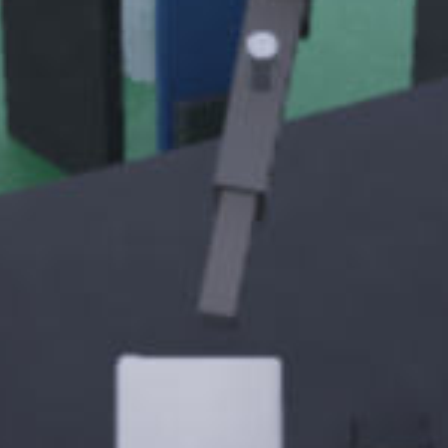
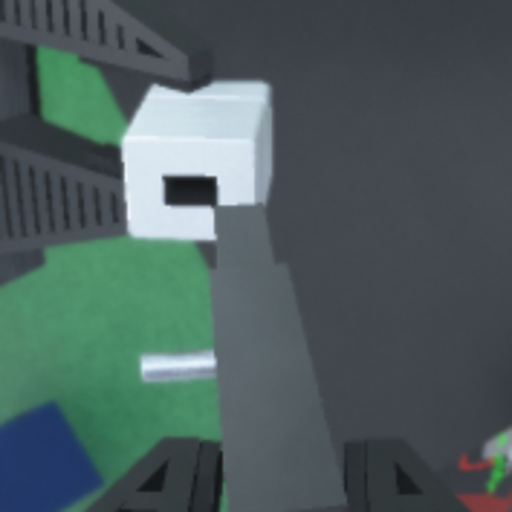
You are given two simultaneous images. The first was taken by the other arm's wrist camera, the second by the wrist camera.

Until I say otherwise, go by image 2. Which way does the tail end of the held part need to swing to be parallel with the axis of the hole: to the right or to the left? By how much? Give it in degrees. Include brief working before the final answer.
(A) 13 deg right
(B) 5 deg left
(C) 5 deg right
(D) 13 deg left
Tip at (238, 215)
30 mm back along its center line: (262, 372)
If it were straight, that would be at (208, 337)
The difference has a component of 63.7 px to the right
At about 9.11 px/mm, that's 63.7 / 9.11 = 7.0 mm
Its tail end leans asin(7.0 / 30) = 13° that way, so its tip points to the left
So: D
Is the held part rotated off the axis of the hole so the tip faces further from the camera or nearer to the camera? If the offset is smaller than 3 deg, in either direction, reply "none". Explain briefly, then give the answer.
Tip at (238, 215)
30 mm back along its center line: (262, 372)
If it were straight, that would be at (208, 337)
The difference has a component of 23.9 px further from the camera
At about 7.32 px/mm, that's 23.9 / 7.32 = 3.3 mm
Its tail end leans asin(3.3 / 30) = 6° that way, so its tip points nearer to the camera
So: nearer
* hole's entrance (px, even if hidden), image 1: (203, 362)
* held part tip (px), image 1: (216, 321)
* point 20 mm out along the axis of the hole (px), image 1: (204, 174)
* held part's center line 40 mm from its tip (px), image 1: (275, 13)
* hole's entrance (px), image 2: (190, 191)
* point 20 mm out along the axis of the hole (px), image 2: (165, 261)
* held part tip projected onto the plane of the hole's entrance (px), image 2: (242, 200)
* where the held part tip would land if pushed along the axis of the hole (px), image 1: (216, 364)
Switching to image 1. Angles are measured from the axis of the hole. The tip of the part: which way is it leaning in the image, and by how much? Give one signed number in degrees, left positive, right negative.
10°
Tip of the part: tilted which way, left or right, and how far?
10° to the left
